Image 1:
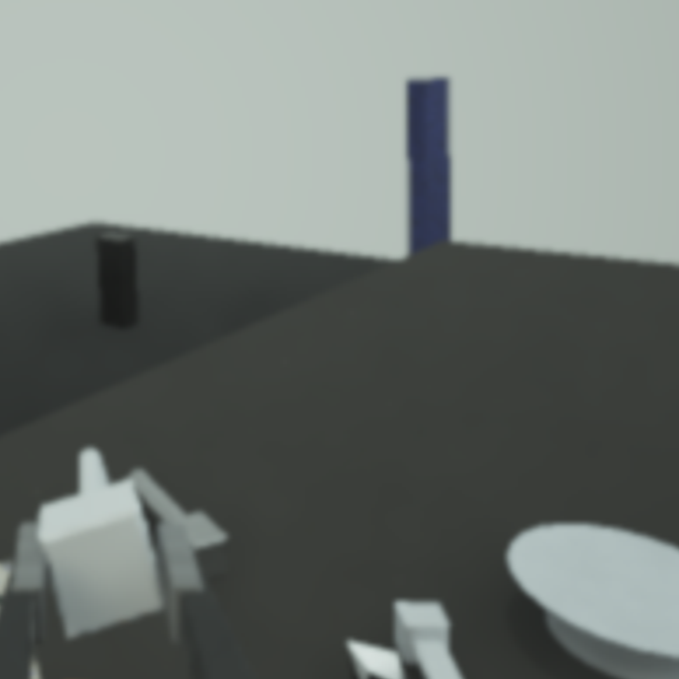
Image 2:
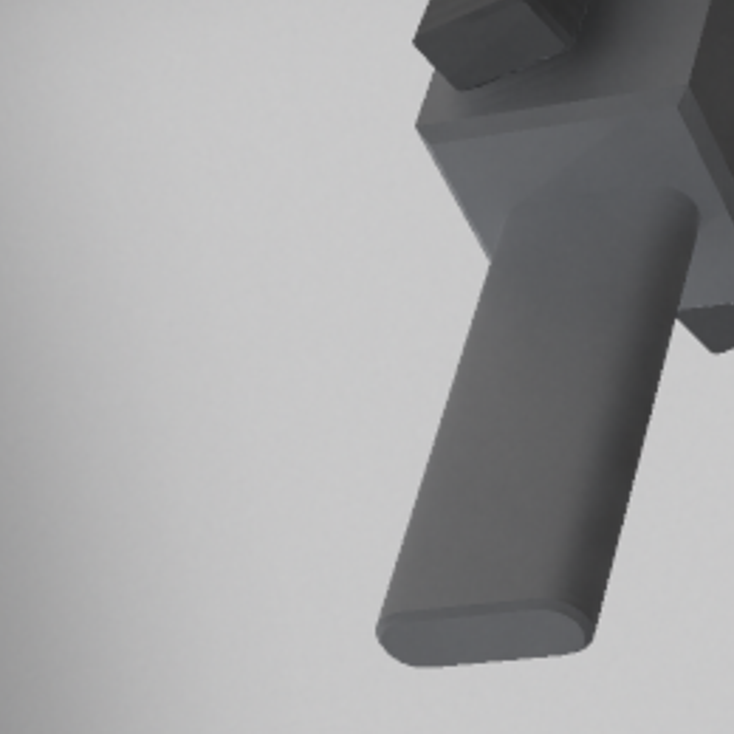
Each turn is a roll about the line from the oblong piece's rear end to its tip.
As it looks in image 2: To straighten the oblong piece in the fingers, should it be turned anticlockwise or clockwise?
anticlockwise
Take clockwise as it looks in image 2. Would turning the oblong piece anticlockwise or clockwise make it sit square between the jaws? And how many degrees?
anticlockwise, 16.8°
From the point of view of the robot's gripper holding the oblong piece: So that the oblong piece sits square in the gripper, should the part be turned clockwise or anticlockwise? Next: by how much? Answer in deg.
clockwise, 16.8°
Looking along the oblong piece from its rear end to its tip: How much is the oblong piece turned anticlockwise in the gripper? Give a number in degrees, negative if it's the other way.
16.8
